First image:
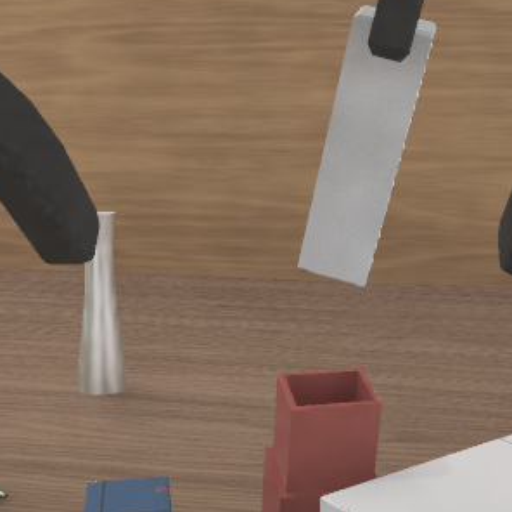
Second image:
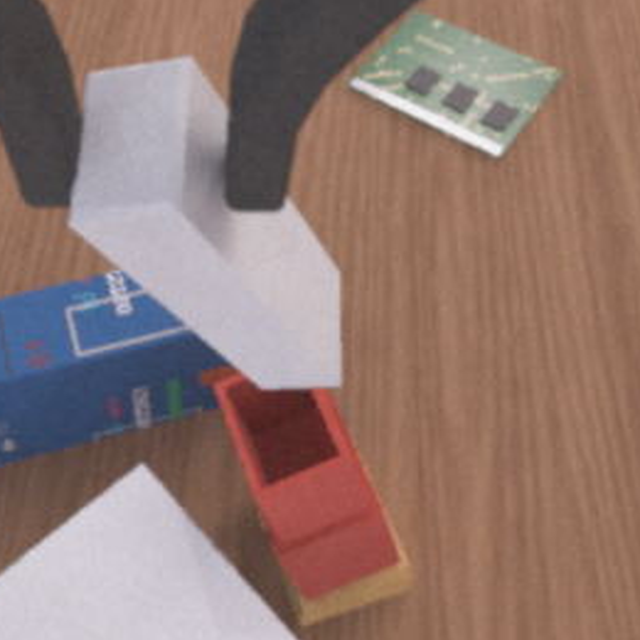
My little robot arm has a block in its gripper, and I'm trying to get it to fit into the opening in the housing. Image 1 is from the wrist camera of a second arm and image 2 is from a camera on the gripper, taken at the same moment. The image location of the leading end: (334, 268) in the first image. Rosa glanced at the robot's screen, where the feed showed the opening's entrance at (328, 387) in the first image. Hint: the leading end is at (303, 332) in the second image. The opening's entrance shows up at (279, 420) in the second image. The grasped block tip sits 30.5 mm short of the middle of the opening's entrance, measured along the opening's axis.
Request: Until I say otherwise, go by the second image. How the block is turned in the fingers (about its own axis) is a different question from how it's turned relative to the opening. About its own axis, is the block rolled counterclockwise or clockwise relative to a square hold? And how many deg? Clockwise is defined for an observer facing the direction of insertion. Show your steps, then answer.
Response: Across its leading end, its midline runs from (271, 334) to (335, 330)
Square in the fingers, that would run from (271, 335) to (335, 329)
So it's rolled about 2° clockwise
=> 2 degrees clockwise
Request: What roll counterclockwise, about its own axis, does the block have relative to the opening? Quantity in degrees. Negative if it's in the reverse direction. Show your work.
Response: Across its leading end, its midline runs from (271, 334) to (335, 330)
Matched to the opening, that would run from (273, 347) to (332, 317)
So it's rolled about 24° clockwise
=> -24
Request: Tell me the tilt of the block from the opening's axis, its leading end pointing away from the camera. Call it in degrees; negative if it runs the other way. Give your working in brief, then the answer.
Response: Leading end at (303, 332)
50 mm back along its center line: (187, 202)
If it were straight, that would be at (231, 142)
The difference has a component of 33.3 px closer to the camera
At about 6.6 px/mm, that's 33.3 / 6.6 = 5.0 mm
Its back end leans asin(5.0 / 50) = 6° that way, so its leading end points farther from the camera
=> 6
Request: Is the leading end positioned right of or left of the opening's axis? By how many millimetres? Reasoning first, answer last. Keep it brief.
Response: Leading end at (303, 332), opening at (279, 420)
Gap along the axis ≈ 30.5 mm
Pushed straight in, it lands at (331, 408)
Its miss has a component of 52.4 px right
Scale that way ≈ 5.5 px/mm
Offset = 52.4 / 5.5 = 9.5 mm
=> 9.5 mm right
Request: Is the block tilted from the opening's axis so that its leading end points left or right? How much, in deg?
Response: 9 degrees right
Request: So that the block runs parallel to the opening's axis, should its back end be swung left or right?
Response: right
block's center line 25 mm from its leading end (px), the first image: (355, 183)
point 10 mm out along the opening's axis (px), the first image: (331, 354)
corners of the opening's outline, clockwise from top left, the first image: (284, 375), (358, 370), (374, 400), (296, 406)
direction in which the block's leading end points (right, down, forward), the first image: [-0.20, 0.86, 0.47]
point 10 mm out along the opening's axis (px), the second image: (269, 398)
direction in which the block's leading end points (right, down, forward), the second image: [0.37, 0.43, 0.82]
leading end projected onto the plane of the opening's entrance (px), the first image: (326, 369)
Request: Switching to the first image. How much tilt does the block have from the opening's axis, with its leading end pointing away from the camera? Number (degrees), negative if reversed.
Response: 7
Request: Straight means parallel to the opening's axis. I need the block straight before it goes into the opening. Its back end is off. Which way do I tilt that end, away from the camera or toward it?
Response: Away from the camera.
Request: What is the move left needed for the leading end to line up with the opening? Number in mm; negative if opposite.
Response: -1.0
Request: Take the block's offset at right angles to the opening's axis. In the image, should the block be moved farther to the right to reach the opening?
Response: Yes
